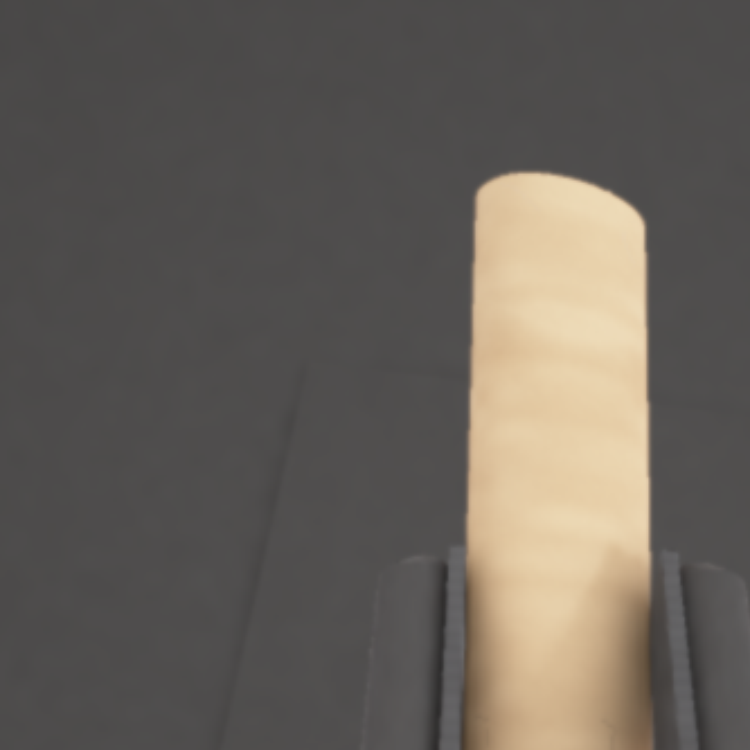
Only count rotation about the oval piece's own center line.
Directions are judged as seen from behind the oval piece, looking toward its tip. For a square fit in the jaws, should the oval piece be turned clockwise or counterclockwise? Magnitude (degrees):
counterclockwise, 22°
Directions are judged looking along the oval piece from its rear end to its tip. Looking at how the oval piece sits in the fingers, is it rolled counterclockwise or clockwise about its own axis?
clockwise
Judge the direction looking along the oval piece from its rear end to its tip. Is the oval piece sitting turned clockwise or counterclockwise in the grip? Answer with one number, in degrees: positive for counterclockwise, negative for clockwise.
-22
